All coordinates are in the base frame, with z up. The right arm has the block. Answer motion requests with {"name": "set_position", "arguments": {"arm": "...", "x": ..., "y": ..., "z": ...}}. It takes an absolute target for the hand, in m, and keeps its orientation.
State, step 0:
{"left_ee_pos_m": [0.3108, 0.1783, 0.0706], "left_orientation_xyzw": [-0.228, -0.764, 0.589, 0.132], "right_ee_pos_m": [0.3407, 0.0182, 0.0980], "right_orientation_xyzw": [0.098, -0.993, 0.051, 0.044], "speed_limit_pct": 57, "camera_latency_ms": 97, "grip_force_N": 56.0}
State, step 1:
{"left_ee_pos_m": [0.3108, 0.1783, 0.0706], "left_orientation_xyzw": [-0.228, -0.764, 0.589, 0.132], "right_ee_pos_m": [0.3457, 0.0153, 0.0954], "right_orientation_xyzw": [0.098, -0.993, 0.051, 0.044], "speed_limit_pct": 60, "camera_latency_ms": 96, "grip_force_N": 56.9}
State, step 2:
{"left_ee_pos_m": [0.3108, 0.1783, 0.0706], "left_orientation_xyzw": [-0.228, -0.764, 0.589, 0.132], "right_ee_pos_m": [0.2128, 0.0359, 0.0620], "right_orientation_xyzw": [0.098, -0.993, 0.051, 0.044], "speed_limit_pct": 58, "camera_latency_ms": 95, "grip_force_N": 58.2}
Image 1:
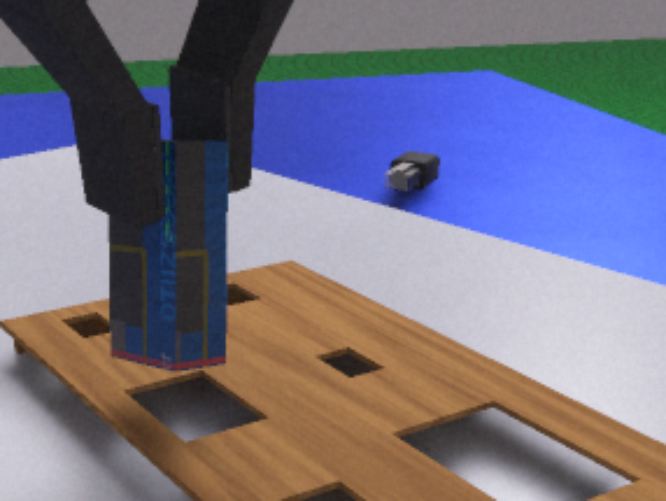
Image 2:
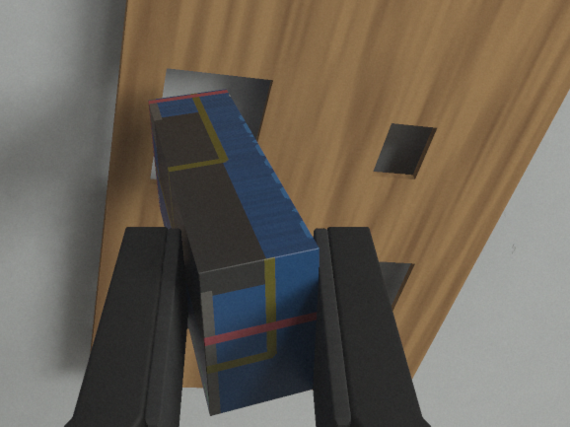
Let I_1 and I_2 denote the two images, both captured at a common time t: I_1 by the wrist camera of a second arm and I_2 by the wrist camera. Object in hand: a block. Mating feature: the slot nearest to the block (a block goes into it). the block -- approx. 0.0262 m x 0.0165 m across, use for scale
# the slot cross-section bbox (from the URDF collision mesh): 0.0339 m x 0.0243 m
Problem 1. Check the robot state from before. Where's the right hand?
[0.2128, 0.0359, 0.0620]
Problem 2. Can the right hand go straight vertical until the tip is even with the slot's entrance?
{"name": "set_position", "arguments": {"arm": "right", "x": 0.2128, "y": 0.0359, "z": 0.0503}}
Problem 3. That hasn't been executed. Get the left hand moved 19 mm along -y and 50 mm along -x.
{"name": "set_position", "arguments": {"arm": "left", "x": 0.2608, "y": 0.1593, "z": 0.0706}}
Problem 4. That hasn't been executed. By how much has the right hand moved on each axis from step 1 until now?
[-0.1329, 0.0206, -0.0334]
